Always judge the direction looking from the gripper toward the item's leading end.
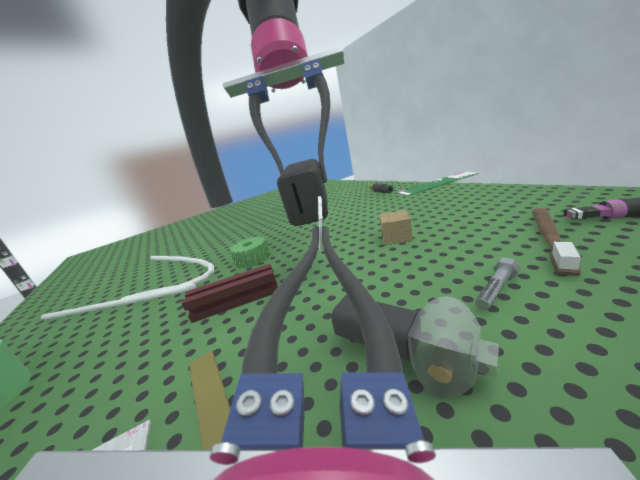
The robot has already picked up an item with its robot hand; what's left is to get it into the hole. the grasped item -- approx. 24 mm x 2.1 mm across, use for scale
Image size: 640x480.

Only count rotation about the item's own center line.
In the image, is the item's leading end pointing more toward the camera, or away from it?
away
